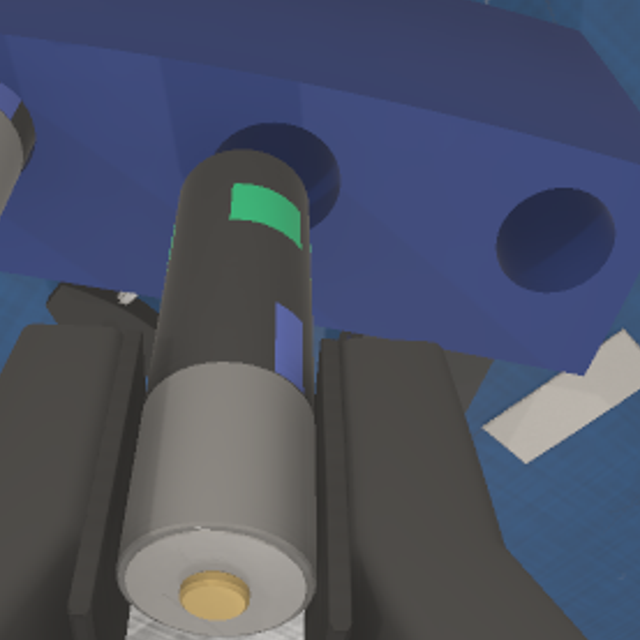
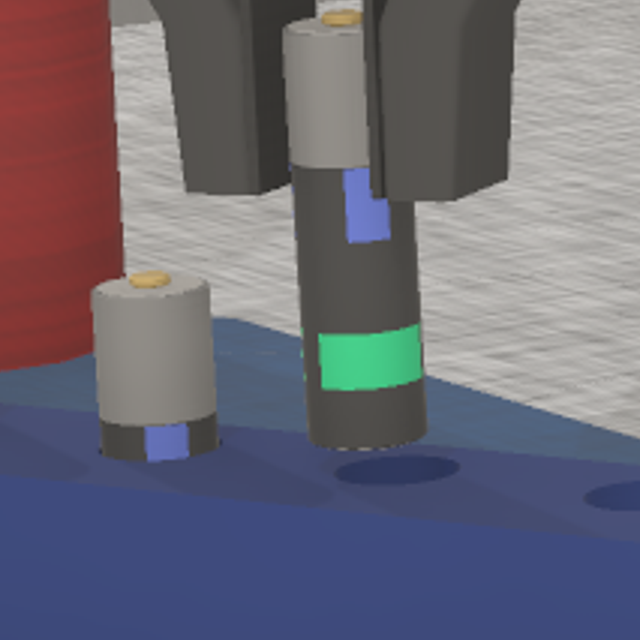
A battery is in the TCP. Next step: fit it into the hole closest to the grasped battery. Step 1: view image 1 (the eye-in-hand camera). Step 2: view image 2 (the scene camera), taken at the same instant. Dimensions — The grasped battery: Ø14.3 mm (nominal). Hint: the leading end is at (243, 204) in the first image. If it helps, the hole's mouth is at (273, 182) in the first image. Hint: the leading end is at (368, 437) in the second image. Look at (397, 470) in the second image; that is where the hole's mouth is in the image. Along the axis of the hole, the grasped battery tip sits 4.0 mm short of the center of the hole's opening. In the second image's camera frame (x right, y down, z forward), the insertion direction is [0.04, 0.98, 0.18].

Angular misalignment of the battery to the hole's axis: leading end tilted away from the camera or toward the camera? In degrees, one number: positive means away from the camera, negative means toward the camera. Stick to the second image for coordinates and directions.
1
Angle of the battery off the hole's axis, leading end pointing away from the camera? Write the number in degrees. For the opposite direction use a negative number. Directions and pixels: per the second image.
1
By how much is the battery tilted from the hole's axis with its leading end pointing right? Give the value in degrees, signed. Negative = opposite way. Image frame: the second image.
0
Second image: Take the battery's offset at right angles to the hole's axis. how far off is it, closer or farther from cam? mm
farther, 0.8 mm
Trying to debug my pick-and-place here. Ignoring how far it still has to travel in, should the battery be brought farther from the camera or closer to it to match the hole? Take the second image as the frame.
Closer
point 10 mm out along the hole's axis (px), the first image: (273, 229)
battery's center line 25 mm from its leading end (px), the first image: (233, 353)
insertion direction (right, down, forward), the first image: [0.09, -0.66, 0.74]
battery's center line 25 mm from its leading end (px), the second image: (355, 232)
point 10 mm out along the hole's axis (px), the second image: (392, 388)
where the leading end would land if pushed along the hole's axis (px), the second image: (370, 470)
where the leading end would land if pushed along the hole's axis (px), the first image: (244, 186)
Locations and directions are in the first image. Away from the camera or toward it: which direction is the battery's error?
Away from the camera.
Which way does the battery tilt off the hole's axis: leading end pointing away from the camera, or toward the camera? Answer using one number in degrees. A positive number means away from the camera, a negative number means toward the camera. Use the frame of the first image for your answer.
-1
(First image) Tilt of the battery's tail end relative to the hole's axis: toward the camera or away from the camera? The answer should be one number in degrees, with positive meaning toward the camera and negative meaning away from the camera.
-1
